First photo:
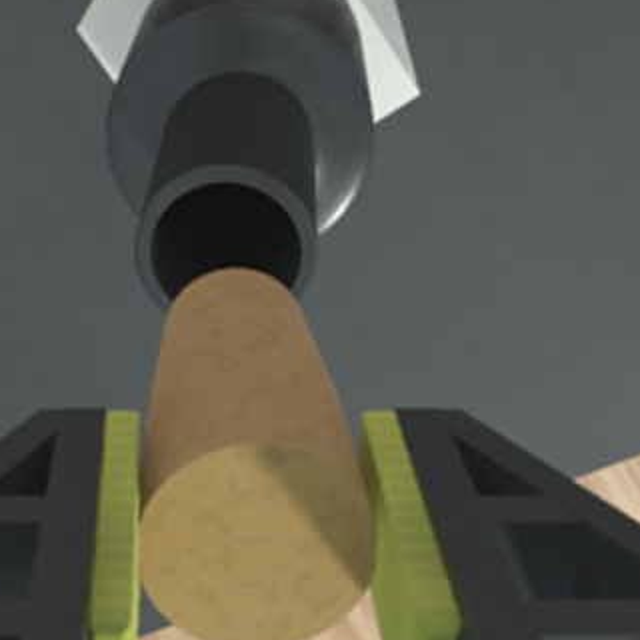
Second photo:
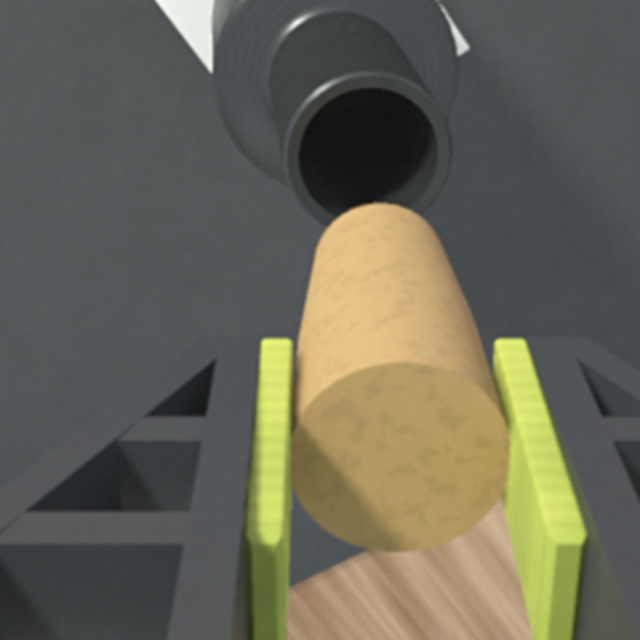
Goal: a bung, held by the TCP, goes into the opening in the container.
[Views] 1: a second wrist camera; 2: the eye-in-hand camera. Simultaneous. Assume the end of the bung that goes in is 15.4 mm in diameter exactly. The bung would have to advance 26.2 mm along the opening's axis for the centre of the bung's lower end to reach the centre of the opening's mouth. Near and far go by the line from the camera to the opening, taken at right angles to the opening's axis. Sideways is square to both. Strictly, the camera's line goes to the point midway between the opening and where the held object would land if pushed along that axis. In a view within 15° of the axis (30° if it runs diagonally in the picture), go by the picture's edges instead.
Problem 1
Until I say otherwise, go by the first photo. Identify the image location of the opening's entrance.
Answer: (225, 254)

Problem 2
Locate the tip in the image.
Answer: (234, 334)

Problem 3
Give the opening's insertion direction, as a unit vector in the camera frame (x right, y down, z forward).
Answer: [0.08, -0.47, 0.88]

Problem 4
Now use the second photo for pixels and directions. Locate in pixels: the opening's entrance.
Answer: (368, 156)

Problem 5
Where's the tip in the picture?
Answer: (379, 264)

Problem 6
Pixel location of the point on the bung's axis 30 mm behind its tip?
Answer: (395, 419)

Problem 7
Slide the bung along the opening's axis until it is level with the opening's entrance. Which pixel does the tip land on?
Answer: (351, 182)

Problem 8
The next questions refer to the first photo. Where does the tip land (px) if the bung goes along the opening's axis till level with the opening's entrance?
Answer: (244, 228)

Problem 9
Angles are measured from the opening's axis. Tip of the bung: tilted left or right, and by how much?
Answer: Left by 4°

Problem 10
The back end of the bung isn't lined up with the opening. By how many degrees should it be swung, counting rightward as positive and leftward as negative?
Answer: -4°

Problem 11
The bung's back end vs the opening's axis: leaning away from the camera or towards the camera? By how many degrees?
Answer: Towards, 2°

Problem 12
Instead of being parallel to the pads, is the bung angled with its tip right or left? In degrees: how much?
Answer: 0°

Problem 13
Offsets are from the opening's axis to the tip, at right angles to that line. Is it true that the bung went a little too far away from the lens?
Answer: No

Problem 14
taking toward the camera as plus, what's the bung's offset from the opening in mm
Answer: +3 mm
